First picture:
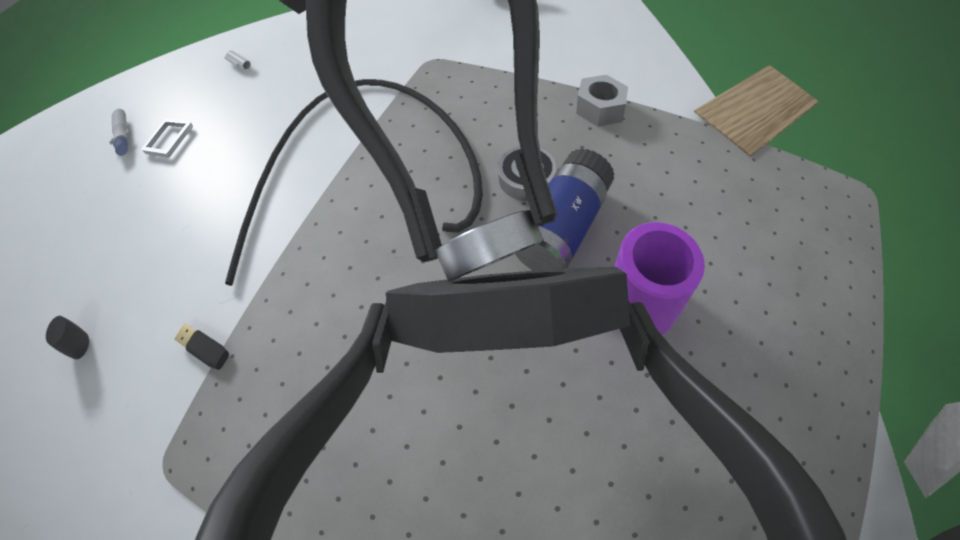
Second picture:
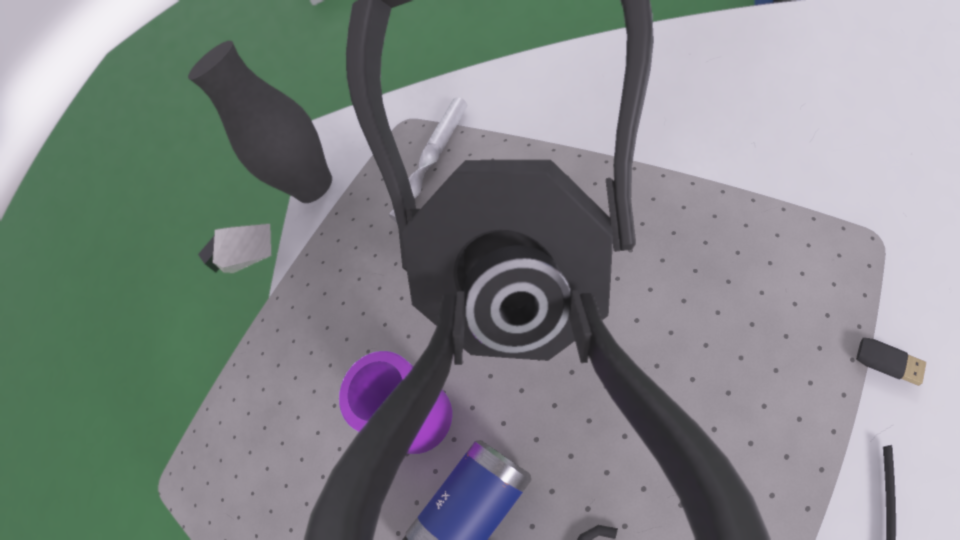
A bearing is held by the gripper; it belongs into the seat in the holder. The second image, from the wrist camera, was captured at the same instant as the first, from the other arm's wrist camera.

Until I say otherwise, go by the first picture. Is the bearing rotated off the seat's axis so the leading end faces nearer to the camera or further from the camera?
Nearer

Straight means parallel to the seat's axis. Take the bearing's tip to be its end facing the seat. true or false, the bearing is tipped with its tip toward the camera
true

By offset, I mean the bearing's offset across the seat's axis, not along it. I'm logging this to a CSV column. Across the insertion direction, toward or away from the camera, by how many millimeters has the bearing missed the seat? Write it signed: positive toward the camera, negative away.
-2.2

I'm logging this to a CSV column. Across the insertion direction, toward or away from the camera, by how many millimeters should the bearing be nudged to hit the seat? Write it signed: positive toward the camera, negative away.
2.2

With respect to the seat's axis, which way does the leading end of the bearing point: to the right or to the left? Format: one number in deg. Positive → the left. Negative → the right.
-18.2

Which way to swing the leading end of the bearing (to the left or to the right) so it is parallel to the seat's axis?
Left

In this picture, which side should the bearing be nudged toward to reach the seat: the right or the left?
It should be nudged toward the right.
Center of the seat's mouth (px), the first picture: [508, 277]
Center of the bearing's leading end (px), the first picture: [496, 260]
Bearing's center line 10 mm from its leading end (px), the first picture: [484, 233]
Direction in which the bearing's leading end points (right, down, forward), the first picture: [0.40, 0.92, -0.02]
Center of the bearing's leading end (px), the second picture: [514, 292]
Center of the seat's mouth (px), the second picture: [505, 279]
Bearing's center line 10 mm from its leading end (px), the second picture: [518, 307]
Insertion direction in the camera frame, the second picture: [0.22, -0.45, 0.87]
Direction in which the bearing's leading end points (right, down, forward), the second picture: [-0.10, -0.44, 0.89]
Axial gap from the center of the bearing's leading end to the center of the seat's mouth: 5.8 mm
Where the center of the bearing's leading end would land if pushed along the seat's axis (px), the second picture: [516, 284]
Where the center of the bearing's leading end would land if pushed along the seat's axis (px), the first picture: [497, 278]

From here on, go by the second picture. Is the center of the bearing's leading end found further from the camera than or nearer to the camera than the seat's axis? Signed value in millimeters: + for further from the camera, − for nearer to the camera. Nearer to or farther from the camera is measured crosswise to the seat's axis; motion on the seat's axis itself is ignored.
0.3

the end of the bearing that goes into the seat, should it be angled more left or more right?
right

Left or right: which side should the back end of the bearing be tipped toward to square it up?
Left
